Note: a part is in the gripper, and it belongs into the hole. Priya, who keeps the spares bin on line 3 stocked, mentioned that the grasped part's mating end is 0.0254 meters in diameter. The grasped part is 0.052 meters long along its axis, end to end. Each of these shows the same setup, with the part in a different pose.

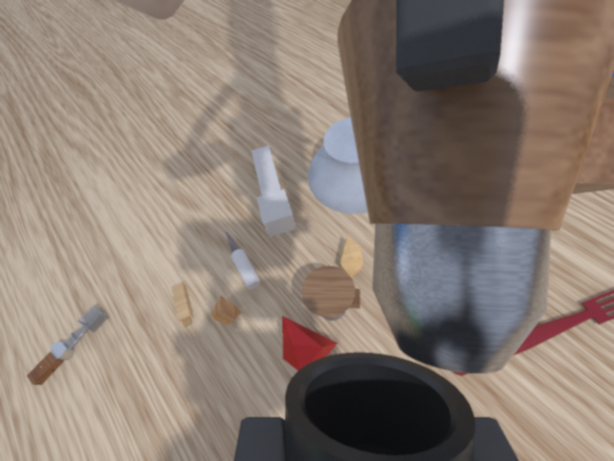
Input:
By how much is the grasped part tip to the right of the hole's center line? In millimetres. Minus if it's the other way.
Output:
11.9

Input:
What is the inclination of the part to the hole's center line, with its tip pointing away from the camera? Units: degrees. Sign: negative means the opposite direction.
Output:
-5.8

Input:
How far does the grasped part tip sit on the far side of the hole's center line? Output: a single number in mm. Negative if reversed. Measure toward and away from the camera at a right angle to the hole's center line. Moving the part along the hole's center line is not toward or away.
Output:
-1.3

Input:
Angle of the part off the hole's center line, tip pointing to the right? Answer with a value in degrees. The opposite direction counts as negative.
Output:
-0.5

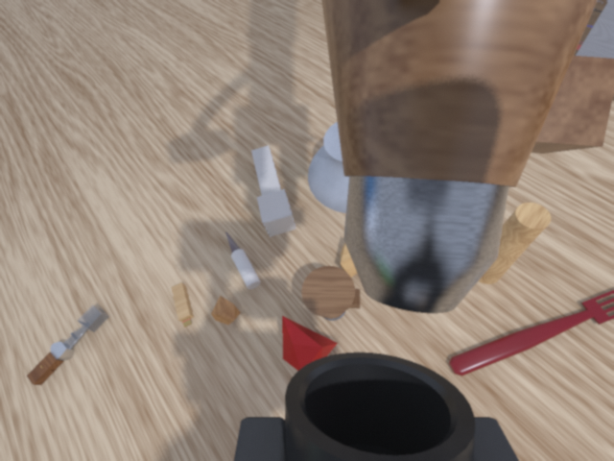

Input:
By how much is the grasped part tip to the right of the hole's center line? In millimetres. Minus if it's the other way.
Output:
5.5

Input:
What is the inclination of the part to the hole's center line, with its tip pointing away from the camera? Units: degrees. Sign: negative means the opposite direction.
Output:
1.3

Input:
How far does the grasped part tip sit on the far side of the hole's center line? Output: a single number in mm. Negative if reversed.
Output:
2.9

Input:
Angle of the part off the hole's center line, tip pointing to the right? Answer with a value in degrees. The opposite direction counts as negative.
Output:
-4.6

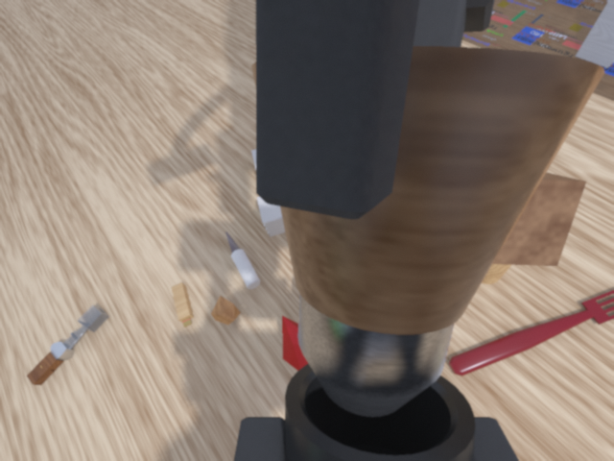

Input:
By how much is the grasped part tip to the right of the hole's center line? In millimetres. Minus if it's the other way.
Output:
-2.1

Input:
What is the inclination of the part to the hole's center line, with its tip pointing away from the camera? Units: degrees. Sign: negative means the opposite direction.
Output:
12.7

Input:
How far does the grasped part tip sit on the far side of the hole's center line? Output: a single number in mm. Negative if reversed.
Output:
1.2

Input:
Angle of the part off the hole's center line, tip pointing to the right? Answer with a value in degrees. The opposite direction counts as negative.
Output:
-5.5

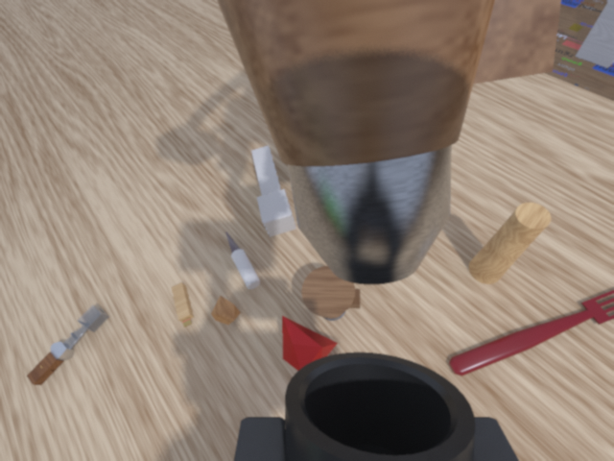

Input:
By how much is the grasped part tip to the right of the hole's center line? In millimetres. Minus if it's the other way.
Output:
-0.7

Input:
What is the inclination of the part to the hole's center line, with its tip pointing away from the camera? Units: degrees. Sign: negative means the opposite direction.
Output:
16.4

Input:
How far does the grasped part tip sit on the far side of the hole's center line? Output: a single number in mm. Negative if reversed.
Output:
2.1

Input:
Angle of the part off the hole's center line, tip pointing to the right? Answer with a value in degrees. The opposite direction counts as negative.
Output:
4.8

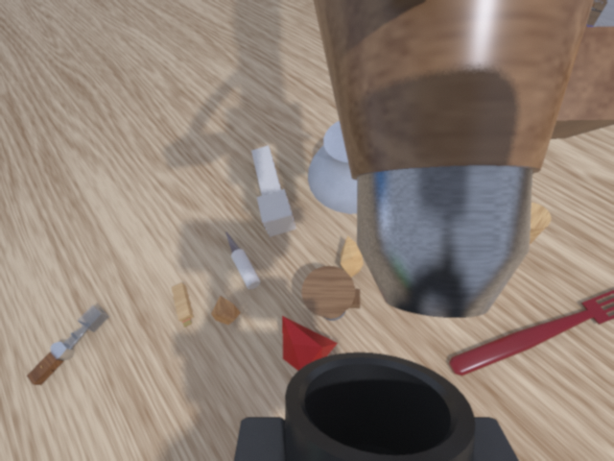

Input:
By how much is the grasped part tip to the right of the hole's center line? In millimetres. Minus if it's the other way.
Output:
9.3

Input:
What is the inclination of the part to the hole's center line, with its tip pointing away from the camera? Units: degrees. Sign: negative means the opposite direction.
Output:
-2.1

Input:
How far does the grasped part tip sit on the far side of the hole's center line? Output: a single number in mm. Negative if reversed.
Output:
-1.2

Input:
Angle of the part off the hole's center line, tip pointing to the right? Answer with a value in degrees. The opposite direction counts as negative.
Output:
1.0
